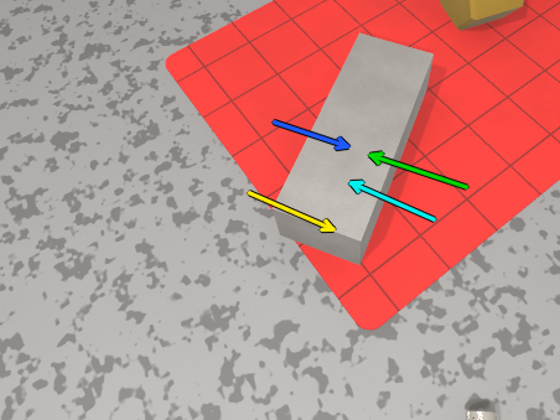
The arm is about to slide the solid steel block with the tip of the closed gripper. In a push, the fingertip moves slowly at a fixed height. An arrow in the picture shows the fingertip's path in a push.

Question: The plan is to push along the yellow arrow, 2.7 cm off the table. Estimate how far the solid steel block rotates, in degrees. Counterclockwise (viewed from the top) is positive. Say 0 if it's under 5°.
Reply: 35
